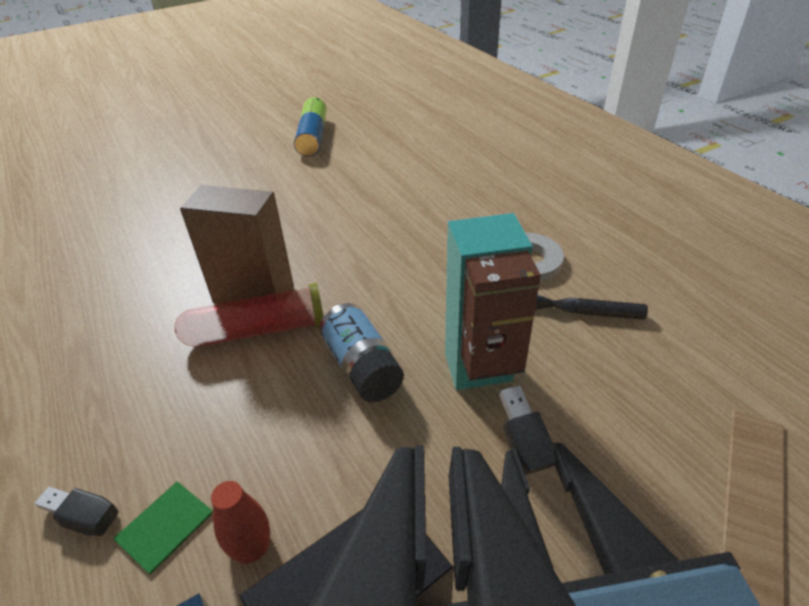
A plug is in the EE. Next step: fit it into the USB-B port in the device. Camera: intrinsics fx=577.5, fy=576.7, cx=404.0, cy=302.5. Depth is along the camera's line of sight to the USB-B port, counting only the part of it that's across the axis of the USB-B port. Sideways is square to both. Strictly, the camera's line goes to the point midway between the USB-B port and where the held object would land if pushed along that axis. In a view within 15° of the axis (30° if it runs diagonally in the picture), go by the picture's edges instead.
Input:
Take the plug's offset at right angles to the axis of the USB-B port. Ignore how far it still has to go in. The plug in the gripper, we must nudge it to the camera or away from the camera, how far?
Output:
To the camera, 3.5 mm.
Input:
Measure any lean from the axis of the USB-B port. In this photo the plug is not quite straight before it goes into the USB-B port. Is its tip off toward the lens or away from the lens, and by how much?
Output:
Toward the lens, 19.7°
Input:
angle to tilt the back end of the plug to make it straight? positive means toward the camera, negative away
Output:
+19.7°
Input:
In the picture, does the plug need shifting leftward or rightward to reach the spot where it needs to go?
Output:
It needs shifting rightward.
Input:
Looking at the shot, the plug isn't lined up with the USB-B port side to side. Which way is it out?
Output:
Left
